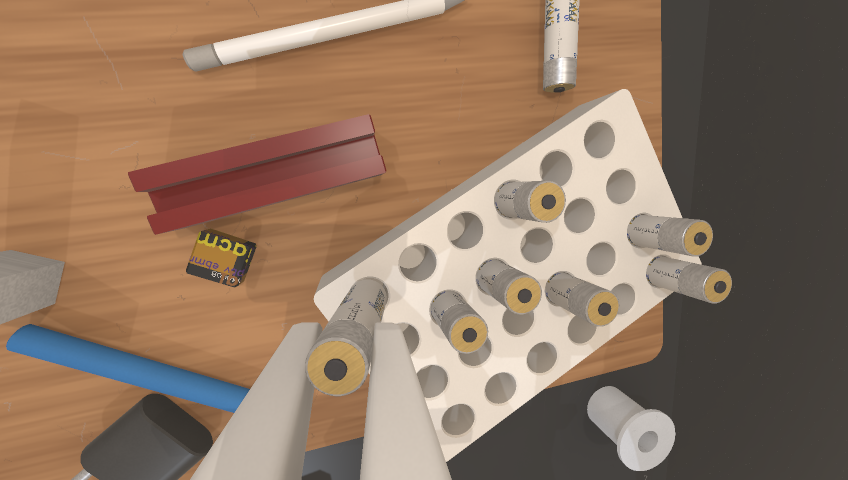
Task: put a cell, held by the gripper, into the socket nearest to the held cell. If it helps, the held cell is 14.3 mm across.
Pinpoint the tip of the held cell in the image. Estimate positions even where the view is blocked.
(367, 297)

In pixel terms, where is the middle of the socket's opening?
(369, 296)

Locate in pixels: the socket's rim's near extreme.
(367, 278)

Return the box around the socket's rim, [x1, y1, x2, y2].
[350, 278, 388, 315]

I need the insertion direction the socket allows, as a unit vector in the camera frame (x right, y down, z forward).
[-0.20, -0.14, 0.97]

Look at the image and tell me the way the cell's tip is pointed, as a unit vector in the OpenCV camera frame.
[-0.03, -0.15, 0.99]

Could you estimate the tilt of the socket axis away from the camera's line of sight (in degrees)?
18

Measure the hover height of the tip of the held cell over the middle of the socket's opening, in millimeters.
7

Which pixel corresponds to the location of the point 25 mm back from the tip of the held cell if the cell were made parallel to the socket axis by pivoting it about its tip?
(370, 323)

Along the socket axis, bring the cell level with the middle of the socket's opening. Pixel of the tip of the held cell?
(366, 292)

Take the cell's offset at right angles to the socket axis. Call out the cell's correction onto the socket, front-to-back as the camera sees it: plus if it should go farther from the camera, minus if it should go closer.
+2 mm

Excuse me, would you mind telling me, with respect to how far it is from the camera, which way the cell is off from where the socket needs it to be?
Too near the camera

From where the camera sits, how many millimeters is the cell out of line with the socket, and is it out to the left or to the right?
1 mm, to the left

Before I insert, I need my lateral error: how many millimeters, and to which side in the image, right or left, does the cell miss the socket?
1 mm, left

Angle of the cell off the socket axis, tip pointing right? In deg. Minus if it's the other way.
+10

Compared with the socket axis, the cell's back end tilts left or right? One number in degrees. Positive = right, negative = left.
-10
